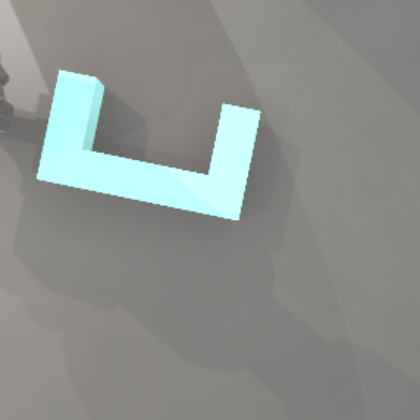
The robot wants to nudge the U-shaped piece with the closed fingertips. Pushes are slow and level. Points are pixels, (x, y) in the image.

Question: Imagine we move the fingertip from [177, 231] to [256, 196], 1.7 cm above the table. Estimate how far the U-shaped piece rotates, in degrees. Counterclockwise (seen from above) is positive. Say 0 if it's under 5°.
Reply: 17
